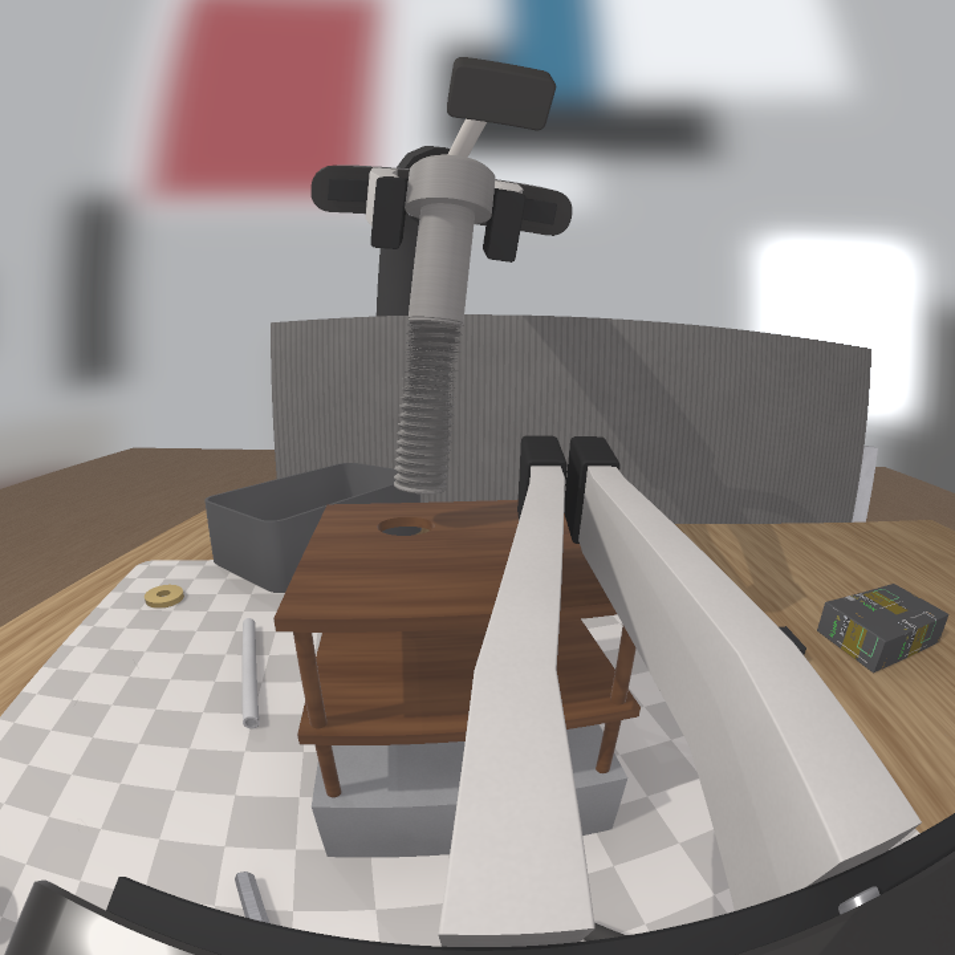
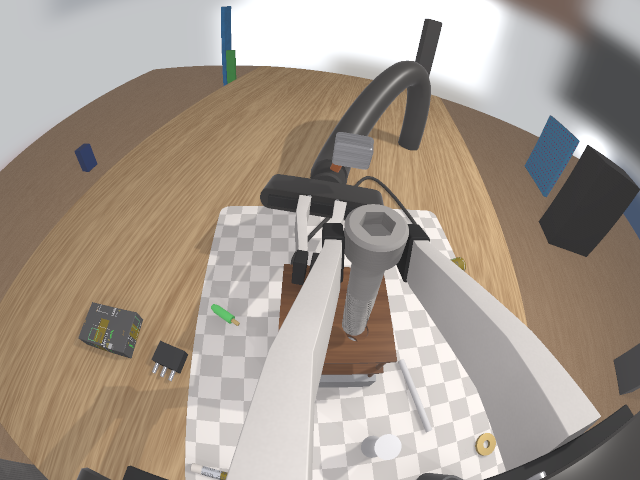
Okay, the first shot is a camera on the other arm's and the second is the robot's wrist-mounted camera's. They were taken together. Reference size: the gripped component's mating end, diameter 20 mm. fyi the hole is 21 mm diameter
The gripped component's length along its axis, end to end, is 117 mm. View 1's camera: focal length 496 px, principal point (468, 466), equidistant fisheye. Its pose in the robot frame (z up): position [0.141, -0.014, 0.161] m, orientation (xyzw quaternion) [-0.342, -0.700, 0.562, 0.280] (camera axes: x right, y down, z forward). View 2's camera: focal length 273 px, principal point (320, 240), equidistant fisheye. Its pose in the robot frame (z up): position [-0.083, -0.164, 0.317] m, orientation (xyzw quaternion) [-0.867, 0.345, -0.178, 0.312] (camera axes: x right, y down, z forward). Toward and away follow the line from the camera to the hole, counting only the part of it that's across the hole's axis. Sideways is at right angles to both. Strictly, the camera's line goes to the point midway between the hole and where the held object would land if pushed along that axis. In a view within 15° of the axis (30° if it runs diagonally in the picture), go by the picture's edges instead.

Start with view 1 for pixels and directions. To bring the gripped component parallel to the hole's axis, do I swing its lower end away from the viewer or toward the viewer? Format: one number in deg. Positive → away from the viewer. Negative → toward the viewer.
+1
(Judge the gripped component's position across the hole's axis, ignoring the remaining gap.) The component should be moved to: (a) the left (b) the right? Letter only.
a
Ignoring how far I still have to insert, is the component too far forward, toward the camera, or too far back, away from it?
It's too far back.
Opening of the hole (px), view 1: (405, 525)
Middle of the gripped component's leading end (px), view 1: (420, 487)
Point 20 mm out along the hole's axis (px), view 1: (404, 472)
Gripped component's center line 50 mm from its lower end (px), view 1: (432, 348)
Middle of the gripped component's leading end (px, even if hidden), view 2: (353, 325)
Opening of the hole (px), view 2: (356, 330)
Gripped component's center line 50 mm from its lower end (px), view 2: (361, 295)
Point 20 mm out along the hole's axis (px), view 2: (361, 320)
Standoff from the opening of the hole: 14 mm
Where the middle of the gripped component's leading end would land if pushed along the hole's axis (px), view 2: (350, 331)
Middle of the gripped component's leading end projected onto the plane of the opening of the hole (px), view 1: (420, 524)
